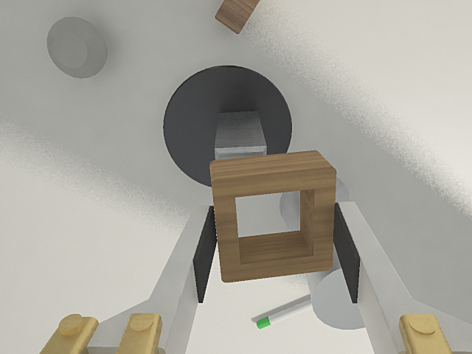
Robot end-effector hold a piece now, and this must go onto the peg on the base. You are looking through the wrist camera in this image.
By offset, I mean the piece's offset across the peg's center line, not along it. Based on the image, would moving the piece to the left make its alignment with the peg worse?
No
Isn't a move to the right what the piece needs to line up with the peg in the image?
No
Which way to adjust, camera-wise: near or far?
Far.
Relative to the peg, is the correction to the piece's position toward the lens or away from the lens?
Away from the lens
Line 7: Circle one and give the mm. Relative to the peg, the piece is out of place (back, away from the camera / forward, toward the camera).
Forward, toward the camera, 3.3 mm
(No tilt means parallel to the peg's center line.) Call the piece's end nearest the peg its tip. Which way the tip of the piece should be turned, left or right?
It should be turned to the right.
